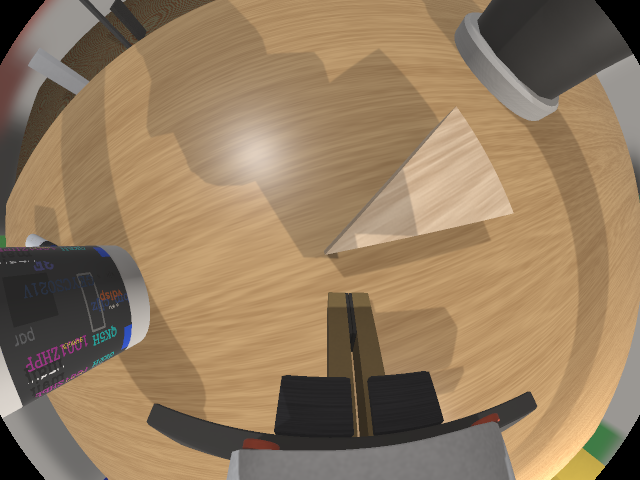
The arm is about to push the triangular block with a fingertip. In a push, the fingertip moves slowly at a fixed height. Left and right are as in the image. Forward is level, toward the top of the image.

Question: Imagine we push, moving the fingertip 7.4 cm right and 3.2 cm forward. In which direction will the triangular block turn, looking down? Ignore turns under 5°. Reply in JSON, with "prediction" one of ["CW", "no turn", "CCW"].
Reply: {"prediction": "no turn"}
